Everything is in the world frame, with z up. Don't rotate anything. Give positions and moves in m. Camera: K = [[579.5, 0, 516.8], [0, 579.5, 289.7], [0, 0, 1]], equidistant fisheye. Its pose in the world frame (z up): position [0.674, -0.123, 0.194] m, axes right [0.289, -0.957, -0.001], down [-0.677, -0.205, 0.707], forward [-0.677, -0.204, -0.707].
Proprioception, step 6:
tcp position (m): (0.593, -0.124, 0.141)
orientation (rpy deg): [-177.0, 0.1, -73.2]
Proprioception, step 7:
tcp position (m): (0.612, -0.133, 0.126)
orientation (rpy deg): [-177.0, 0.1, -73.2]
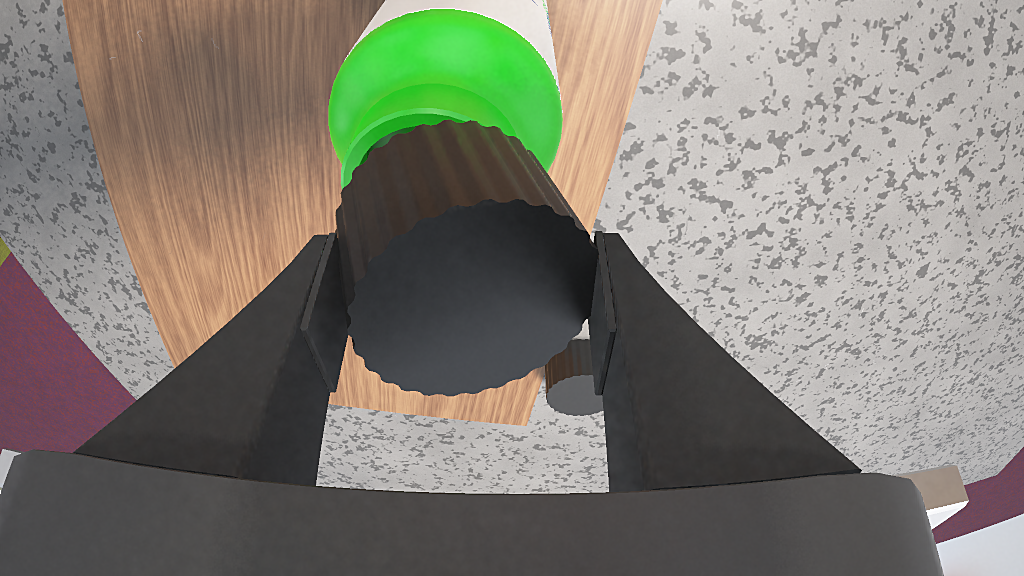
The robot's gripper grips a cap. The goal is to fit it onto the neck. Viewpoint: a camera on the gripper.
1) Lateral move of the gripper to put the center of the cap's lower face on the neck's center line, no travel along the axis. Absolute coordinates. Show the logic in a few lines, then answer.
Now at (0.612, -0.133, 0.126)
Move by (0.000, 0.004, 0.000)
x: 0.612 + 0.000 = 0.612
y: -0.133 + 0.004 = -0.129
z: 0.126 + 0.000 = 0.126
So: (0.612, -0.129, 0.126)
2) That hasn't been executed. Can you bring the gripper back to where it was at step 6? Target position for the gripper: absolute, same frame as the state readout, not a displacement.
(0.593, -0.124, 0.141)
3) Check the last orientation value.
[-177.0, 0.1, -73.2]
